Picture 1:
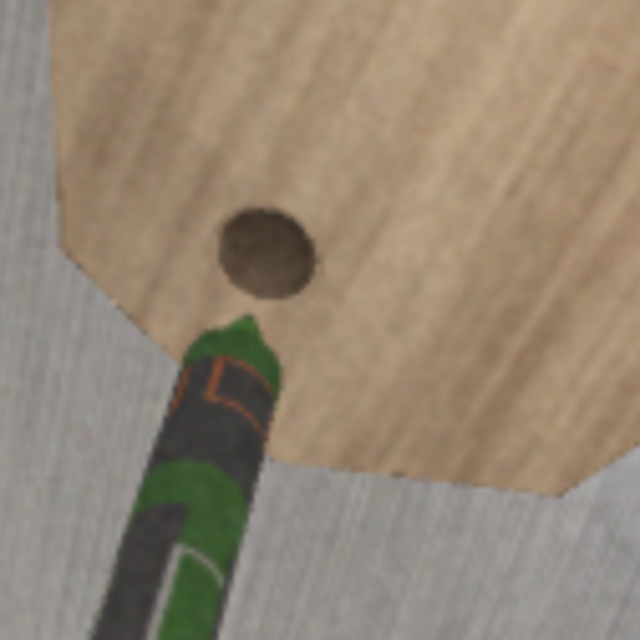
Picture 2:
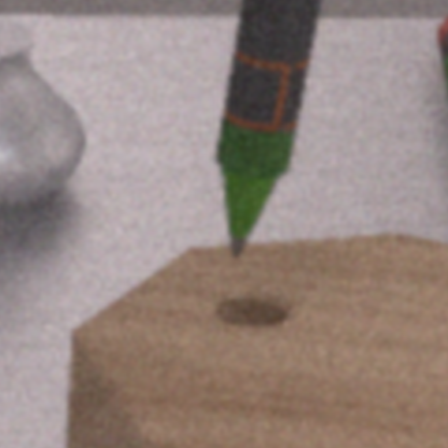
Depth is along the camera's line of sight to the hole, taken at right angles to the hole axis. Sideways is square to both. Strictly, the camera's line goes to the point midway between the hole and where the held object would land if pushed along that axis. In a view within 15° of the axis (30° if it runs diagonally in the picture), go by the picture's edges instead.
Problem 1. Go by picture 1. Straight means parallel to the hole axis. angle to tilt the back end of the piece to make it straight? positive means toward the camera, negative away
-5°

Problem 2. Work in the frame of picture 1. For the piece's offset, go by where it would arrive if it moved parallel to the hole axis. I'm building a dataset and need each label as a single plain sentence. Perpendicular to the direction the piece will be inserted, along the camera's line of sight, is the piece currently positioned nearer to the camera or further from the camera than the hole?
It is positioned further from the camera.
